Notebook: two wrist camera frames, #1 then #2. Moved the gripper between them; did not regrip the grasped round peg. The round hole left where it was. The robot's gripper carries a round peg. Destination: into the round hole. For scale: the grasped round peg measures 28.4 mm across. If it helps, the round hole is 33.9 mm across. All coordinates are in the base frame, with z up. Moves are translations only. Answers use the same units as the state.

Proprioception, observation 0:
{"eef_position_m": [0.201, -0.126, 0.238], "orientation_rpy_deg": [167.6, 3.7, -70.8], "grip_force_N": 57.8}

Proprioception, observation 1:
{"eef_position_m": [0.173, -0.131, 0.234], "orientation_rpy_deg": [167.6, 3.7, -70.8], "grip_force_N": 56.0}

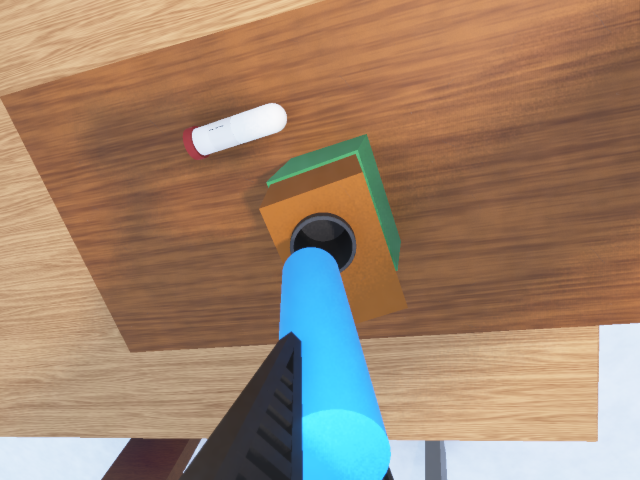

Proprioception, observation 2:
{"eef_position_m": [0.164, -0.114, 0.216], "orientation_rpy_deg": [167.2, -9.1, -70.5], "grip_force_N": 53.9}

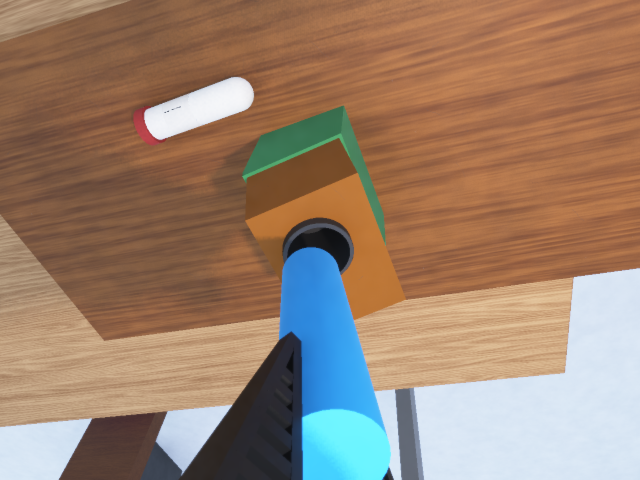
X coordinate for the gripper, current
0.164

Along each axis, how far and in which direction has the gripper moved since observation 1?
[-0.009, 0.017, -0.018]

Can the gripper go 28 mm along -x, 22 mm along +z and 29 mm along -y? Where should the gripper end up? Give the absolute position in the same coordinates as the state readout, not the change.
[0.136, -0.143, 0.238]
